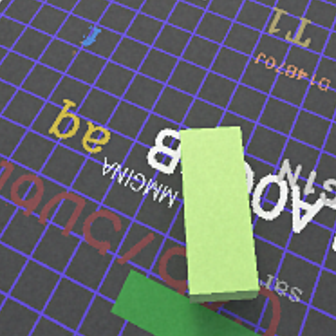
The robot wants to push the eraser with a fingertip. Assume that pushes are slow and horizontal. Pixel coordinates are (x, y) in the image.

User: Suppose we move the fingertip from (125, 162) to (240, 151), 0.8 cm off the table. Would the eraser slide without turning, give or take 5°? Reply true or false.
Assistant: false
